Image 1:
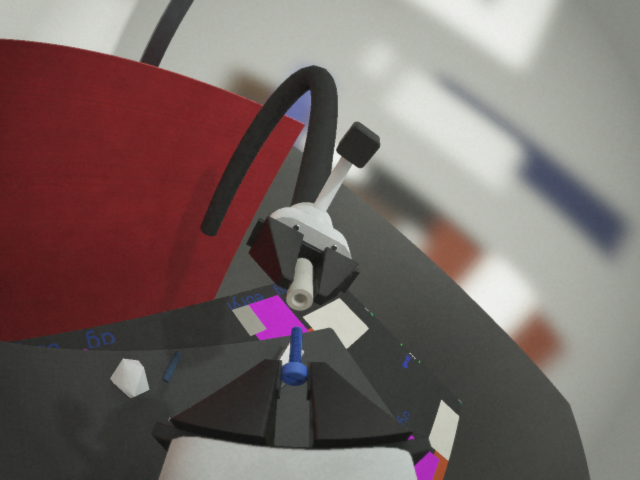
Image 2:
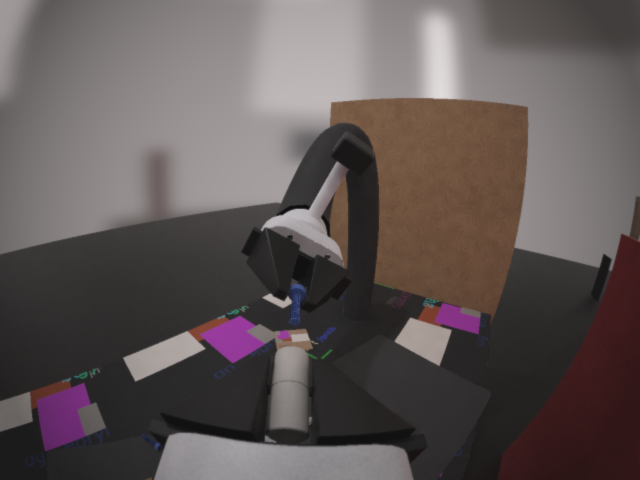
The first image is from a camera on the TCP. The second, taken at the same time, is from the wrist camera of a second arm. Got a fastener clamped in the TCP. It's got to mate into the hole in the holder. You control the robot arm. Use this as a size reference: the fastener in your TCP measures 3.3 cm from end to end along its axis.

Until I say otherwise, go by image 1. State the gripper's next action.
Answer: It's lined up and straight, so slide it straight in.
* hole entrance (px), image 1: (299, 300)
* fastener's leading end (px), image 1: (296, 330)
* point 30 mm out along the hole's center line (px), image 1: (297, 333)
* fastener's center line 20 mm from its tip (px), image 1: (295, 358)
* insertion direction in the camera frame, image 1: [-0.02, -0.35, 0.94]
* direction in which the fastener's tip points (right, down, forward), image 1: [-0.02, -0.35, 0.94]
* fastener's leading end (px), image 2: (294, 322)
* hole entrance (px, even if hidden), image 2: (292, 357)
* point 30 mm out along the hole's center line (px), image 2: (294, 318)
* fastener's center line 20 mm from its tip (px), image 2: (296, 301)
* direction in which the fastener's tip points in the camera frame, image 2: [0.03, 0.36, -0.93]
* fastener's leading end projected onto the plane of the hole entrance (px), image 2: (292, 358)
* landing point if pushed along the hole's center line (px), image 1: (298, 300)
